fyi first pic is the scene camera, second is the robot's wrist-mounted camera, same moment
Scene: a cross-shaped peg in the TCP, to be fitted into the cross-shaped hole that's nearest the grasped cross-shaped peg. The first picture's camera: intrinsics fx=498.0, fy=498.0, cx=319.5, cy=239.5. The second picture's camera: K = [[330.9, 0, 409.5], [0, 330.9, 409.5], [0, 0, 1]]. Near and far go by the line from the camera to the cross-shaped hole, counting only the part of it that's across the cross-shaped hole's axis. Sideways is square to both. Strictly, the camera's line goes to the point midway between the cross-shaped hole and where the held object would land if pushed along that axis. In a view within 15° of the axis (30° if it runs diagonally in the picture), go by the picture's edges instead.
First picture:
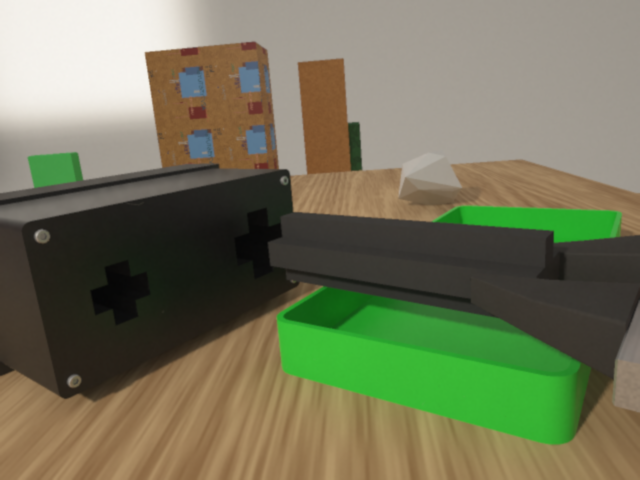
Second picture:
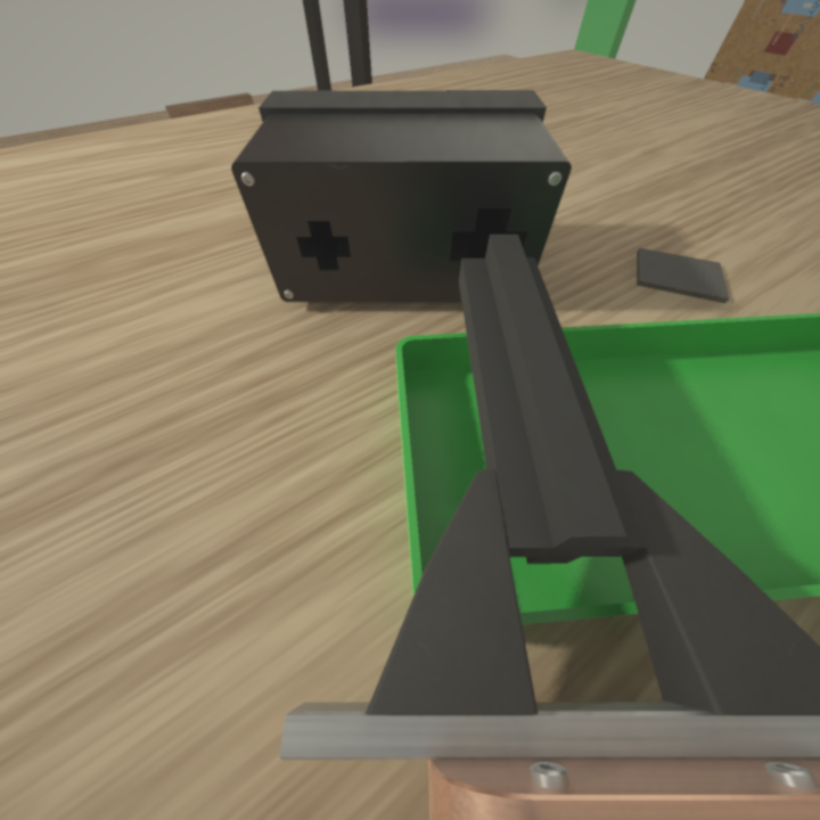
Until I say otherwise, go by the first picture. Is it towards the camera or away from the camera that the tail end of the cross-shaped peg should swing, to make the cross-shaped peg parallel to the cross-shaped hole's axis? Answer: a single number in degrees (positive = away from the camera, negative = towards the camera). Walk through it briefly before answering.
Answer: If it were straight, the cross-shaped peg would be seen about 50° from end-on
It's seen about 50° from end-on
Its tail end leans 50 - 50 = 0°
Final answer: 0
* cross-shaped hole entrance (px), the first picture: (260, 243)
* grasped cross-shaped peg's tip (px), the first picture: (291, 245)
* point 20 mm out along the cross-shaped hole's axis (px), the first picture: (292, 247)
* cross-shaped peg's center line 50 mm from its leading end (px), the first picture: (385, 257)
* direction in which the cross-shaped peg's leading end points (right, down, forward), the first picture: [-0.79, -0.09, 0.60]
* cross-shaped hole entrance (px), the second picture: (487, 246)
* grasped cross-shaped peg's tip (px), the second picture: (495, 270)
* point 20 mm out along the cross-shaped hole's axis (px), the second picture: (493, 273)
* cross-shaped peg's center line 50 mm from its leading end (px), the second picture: (518, 358)
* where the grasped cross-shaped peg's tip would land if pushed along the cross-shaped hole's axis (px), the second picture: (489, 245)
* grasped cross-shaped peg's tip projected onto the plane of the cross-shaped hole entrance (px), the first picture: (261, 241)
